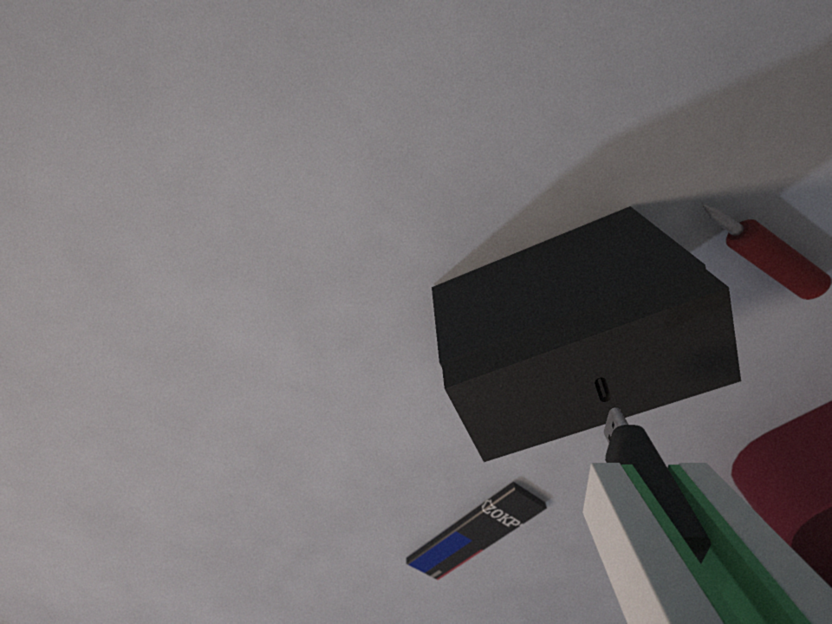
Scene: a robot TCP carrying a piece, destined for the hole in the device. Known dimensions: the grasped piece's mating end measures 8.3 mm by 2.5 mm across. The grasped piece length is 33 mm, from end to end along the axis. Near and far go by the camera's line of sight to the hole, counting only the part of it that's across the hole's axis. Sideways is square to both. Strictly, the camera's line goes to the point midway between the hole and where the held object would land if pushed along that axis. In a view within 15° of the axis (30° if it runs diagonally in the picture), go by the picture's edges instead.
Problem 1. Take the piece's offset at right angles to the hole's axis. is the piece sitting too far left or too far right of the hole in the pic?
too far left
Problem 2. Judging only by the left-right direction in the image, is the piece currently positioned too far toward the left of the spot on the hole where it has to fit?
Yes
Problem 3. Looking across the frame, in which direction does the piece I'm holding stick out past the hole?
To the left.
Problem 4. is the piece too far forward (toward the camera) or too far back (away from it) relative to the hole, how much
too far forward, 8.0 mm
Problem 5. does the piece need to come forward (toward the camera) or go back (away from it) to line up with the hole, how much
back, 8.0 mm
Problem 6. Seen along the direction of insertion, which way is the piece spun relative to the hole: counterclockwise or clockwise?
It's spun clockwise.
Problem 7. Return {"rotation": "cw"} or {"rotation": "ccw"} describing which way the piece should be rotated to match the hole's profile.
{"rotation": "ccw"}
